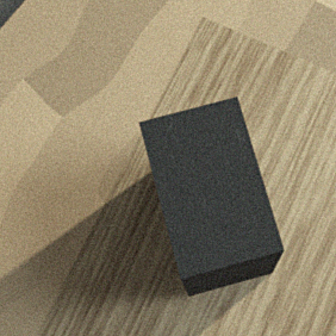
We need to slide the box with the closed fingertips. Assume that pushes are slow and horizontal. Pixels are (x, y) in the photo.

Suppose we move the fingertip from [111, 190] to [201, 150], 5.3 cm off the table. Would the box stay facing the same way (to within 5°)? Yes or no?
No
